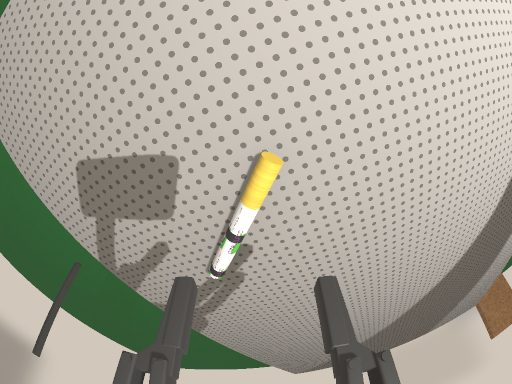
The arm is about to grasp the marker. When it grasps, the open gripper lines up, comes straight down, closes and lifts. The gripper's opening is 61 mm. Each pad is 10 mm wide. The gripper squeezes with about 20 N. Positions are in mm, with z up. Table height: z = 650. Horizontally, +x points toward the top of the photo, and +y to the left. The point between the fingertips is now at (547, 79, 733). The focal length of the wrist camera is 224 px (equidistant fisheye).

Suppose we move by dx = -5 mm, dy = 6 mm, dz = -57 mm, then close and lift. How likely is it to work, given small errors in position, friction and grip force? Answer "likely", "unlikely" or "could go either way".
unlikely

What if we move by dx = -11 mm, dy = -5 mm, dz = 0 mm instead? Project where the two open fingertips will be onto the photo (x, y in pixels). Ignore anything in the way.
(208, 294) and (320, 292)

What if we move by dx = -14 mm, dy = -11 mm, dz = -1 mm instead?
(220, 296) and (328, 292)
